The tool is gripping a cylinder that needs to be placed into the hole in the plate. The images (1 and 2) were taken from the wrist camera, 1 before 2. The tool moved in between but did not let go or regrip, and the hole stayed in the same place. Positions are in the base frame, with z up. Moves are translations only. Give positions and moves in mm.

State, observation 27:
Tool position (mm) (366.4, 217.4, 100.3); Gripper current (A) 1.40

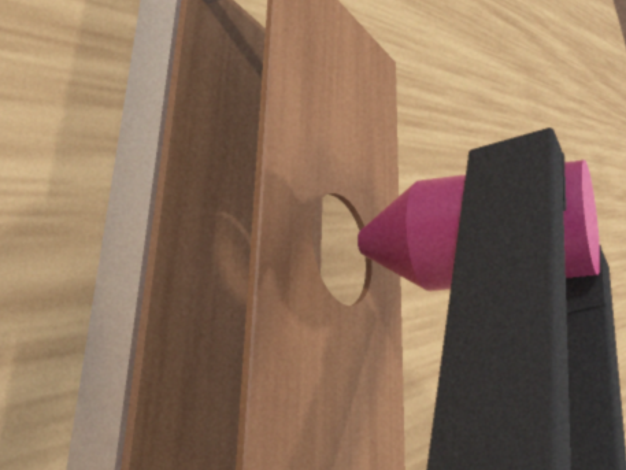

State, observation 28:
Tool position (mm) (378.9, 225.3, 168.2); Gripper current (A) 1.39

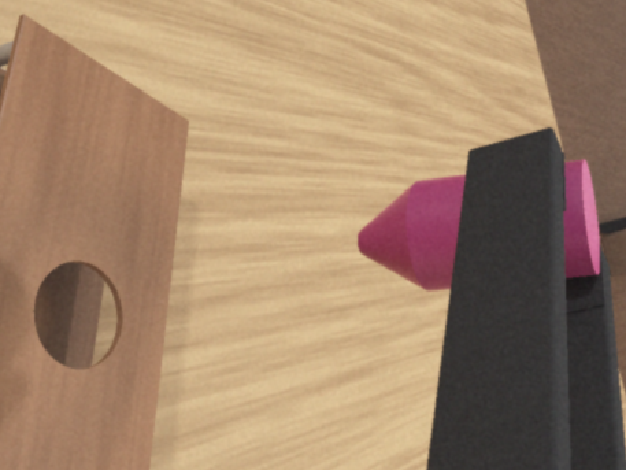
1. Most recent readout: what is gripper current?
1.39 A

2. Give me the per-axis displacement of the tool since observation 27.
(12.5, 7.9, 67.9)

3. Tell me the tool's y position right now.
225.3 mm
